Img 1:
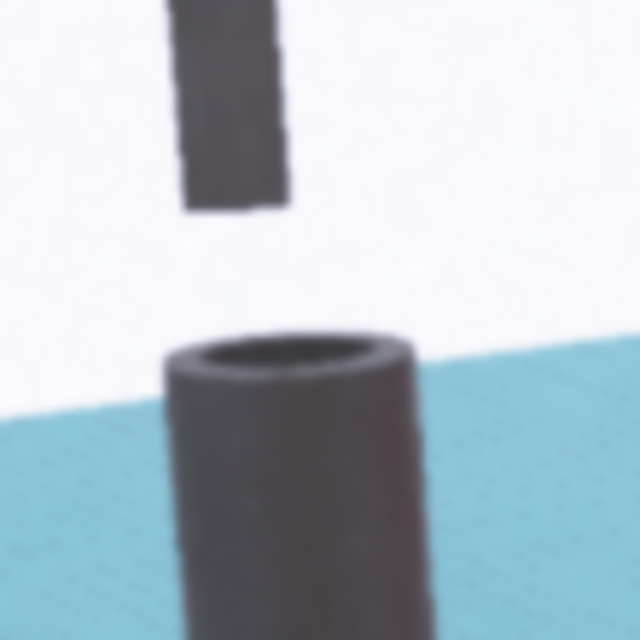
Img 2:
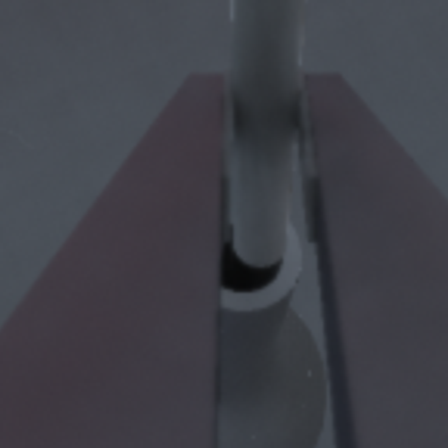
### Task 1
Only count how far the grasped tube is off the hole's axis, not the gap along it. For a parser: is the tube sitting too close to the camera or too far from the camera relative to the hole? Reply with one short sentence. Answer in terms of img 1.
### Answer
It is too close to the camera.
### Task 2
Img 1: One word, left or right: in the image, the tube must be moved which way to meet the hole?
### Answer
right
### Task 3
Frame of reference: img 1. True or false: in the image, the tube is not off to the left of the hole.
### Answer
False
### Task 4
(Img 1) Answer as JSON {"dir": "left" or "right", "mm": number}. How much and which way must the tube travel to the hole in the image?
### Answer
{"dir": "right", "mm": 2.7}
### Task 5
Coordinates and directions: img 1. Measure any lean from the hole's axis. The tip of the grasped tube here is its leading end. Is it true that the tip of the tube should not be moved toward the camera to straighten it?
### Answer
Yes
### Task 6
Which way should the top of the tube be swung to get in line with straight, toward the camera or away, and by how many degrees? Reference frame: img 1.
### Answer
Toward the camera, 5°
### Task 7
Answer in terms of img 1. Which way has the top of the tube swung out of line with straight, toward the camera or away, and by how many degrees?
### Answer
Away from the camera, 5°
